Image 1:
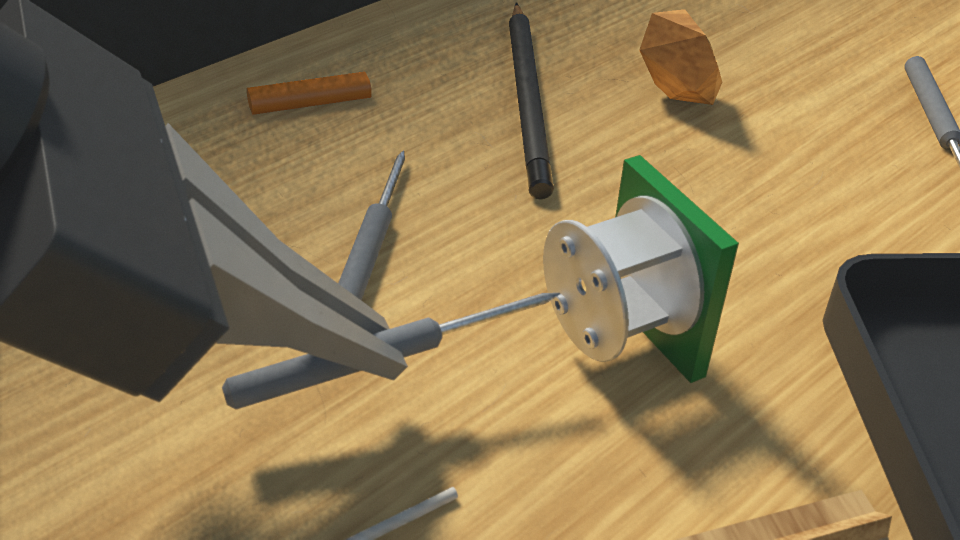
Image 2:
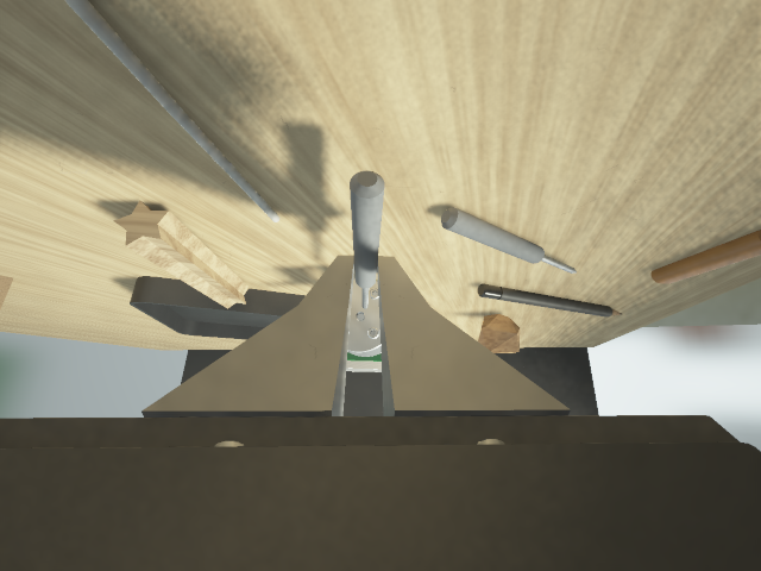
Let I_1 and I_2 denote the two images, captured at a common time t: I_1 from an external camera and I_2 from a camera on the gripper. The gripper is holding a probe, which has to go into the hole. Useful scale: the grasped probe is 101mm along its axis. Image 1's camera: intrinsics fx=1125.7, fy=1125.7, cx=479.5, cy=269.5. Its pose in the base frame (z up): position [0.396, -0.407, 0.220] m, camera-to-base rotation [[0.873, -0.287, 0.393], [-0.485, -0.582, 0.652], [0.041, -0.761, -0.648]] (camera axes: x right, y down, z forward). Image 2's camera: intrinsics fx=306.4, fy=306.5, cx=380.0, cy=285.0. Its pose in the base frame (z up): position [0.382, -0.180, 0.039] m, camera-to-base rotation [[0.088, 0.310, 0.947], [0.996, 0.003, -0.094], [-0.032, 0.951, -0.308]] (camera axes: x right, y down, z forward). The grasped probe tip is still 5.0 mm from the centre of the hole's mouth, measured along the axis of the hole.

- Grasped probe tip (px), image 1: (560, 293)
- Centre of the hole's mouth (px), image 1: (581, 286)
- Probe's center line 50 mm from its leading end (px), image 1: (400, 342)
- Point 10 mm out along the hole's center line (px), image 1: (552, 296)
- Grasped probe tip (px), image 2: (365, 308)
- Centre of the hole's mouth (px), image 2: (360, 316)
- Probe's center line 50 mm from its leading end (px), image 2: (365, 268)
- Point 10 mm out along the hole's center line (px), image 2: (357, 312)
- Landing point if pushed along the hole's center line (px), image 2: (366, 310)
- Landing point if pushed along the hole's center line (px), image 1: (574, 288)
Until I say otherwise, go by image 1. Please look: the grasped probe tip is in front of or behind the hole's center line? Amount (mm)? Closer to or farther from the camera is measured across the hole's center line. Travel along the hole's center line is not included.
Behind, 4.6 mm
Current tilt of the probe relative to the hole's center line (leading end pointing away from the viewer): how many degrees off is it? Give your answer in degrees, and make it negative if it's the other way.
-9
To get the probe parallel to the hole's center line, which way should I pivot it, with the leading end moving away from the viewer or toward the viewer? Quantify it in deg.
Away, 9°
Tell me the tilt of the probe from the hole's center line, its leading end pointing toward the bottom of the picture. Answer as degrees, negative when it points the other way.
2
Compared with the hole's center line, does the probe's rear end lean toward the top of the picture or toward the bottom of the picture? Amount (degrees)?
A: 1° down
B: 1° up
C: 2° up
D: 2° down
C
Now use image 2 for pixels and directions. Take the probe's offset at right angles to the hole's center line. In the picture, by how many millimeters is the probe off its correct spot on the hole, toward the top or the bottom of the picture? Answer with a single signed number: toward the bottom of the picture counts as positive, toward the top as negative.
-3.2 mm
